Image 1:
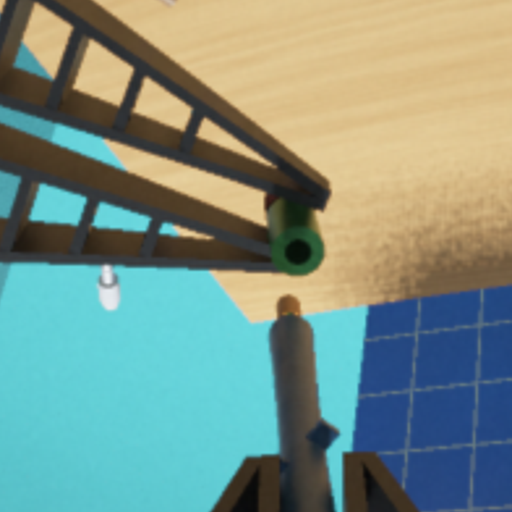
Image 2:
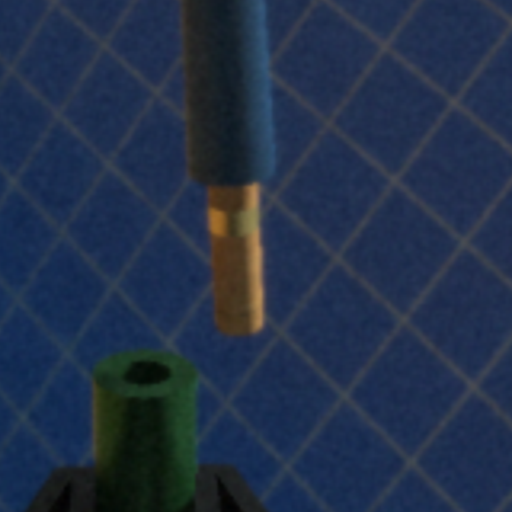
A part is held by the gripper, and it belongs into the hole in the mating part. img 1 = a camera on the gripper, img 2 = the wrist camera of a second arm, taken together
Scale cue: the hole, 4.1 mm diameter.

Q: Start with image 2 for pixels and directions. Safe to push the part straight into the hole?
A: No. Swing the part's tail end 4° right and 4° away from the camera, pivoting on its leading end. Move the part 7.1 mm left and 1.3 mm toward the camera. Then push it straight in.
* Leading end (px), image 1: (288, 305)
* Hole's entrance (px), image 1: (298, 252)
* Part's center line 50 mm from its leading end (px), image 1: (302, 456)
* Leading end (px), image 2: (239, 325)
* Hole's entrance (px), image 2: (144, 372)
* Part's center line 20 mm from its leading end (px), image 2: (226, 76)
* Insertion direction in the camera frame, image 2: [-0.01, 0.87, 0.49]
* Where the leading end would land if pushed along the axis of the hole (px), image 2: (237, 366)
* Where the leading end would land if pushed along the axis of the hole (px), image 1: (286, 295)
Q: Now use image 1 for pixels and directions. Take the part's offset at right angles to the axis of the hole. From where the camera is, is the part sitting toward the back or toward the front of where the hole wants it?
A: back
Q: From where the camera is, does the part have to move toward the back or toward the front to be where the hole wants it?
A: front
